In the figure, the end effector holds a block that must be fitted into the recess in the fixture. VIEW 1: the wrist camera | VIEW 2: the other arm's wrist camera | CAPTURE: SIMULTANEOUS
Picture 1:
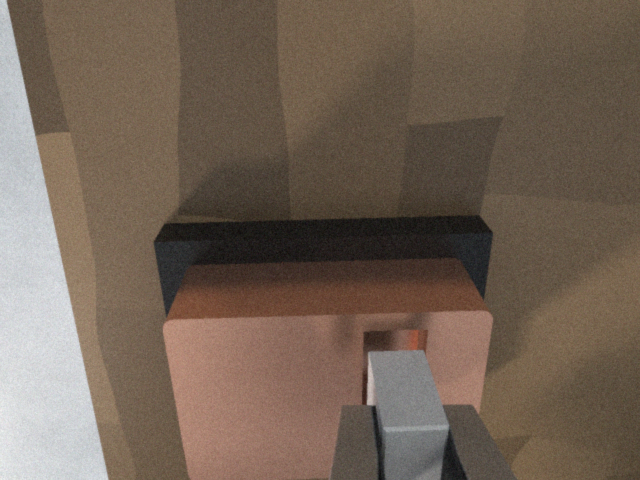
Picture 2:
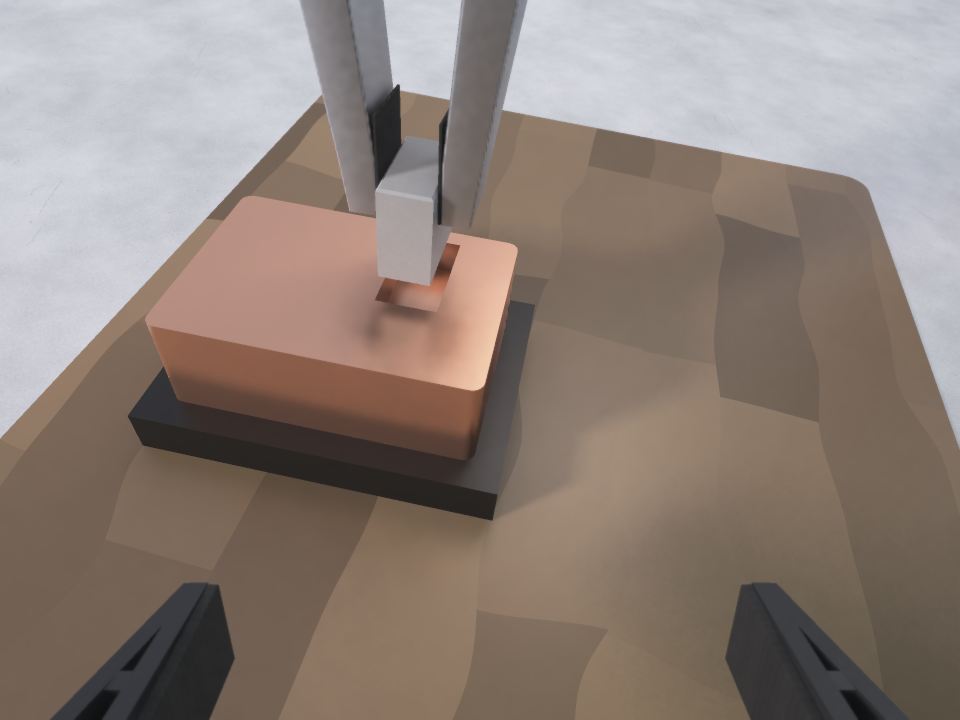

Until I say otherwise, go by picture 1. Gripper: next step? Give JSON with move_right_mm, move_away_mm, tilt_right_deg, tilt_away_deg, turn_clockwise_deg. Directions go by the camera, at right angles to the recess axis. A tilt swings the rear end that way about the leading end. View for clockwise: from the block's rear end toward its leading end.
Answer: {"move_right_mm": 0.9, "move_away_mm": 0.5, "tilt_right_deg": 0, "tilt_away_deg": 0, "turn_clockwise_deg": 0}
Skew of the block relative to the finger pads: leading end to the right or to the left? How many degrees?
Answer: 2.5° left
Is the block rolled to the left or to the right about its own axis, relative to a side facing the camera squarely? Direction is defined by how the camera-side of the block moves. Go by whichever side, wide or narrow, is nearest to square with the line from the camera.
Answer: right
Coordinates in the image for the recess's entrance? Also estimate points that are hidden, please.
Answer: (393,375)
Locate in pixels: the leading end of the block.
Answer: (393,390)
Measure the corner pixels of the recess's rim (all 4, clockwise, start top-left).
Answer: (363,331), (427,329), (420,416), (361,417)
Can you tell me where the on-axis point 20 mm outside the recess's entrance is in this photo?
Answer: (405,430)
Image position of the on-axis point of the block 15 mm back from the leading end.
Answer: (403,433)
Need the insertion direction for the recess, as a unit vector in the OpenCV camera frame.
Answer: [-0.03, -0.43, 0.90]
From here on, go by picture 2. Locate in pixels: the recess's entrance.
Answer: (419,271)
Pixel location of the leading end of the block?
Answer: (417,252)
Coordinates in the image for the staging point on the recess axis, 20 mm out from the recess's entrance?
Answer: (421,211)
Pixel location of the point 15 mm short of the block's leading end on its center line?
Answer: (418,206)
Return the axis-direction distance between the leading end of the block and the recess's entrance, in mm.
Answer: 6
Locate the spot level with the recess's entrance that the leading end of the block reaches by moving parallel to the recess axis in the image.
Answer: (416,270)
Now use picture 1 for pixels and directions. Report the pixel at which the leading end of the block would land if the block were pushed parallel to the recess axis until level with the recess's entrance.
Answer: (389,374)
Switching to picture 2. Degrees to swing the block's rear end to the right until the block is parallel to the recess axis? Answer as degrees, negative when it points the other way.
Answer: -0.3
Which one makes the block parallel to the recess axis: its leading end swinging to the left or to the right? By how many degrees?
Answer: 0.3° right
